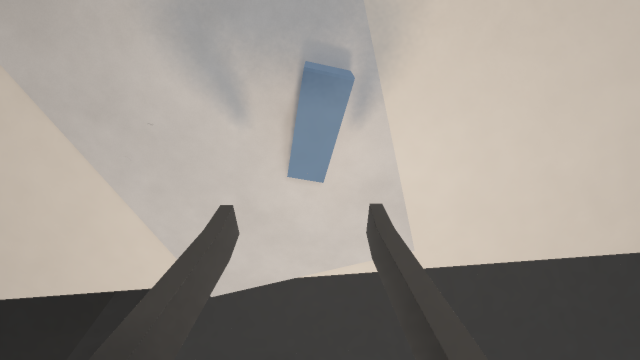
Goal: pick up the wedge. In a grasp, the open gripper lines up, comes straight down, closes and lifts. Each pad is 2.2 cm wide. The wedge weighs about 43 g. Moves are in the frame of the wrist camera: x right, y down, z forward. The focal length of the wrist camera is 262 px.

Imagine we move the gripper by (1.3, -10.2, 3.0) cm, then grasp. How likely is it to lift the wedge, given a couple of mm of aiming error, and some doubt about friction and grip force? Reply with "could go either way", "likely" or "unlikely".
likely
